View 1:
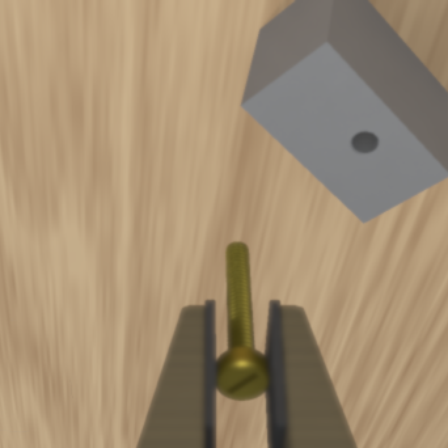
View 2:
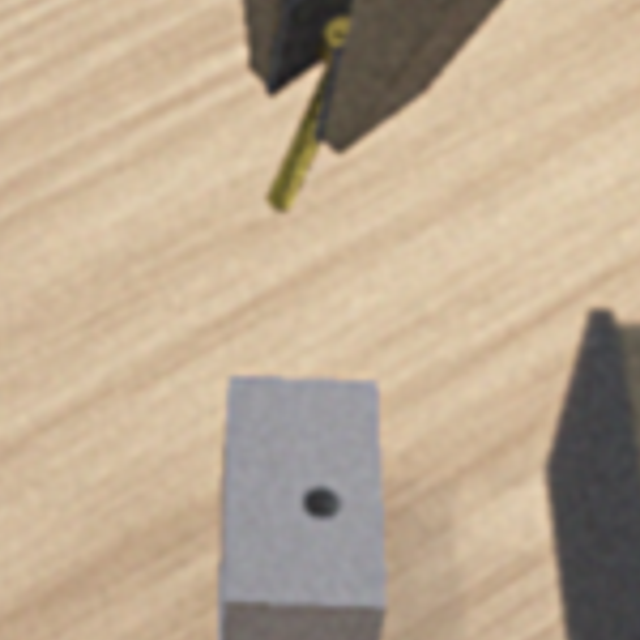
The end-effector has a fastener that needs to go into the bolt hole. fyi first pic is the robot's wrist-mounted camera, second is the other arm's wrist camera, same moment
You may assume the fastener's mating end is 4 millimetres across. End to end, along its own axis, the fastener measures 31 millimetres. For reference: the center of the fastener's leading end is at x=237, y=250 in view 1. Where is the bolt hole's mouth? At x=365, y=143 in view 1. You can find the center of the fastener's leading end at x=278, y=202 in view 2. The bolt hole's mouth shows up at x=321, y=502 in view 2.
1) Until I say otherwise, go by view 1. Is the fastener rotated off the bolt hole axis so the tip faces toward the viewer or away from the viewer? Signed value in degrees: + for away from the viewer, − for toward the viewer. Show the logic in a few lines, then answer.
If it were straight, the fastener would be seen about 46° from end-on
It's seen about 36° from end-on
Its back end leans 46 - 36 = 10° toward the viewer, so its tip points away from the viewer
Final answer: 10

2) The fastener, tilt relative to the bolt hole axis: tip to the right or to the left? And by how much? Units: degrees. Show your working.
Tip at x=237, y=250
30 mm back along its center line: x=242, y=377
If it were straight, that would be at x=205, y=396
The difference has a component of 34.7 px to the right
At about 7.06 px/mm, that's 34.7 / 7.06 = 4.9 mm
Its back end leans asin(4.9 / 30) = 9° that way, so its tip points to the left
Final answer: Left, 9 degrees

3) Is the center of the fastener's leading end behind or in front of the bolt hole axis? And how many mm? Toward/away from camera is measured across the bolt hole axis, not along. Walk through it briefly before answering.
View 1: tip at x=237, y=250, bolt hole at x=365, y=143
View 2: tip at x=278, y=202, bolt hole at x=321, y=502
Let g be the gap along the axis, d the offset away from view 1's camera, and s the offset to the right in view 1
s ≈ -20.2 mm
In view 1 it looks 18.4 mm out along the axis: 0.61 g + 0.79 d + 0.07 s = 18.4
In view 2 it looks 38.9 mm out along the axis: 0.57 g - 0.63 d - 0.53 s = 38.9
Solving: g = 41.6 mm, d = -7.1 mm
Final answer: In front, 7.1 mm

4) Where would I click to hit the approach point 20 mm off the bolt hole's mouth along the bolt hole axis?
x=359, y=210

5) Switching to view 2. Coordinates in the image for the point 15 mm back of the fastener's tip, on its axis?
x=313, y=127

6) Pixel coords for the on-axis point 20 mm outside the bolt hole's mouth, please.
x=333, y=418

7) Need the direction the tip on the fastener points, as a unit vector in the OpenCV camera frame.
[-0.24, 0.59, 0.77]

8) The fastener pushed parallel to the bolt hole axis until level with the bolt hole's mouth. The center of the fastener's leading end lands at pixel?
x=261, y=391

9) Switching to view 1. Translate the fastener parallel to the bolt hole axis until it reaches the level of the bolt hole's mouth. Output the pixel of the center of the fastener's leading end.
x=268, y=102

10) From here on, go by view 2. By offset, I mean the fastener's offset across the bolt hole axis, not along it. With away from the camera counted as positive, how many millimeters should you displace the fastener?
-18.6 mm

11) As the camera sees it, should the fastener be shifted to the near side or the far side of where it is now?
the near side
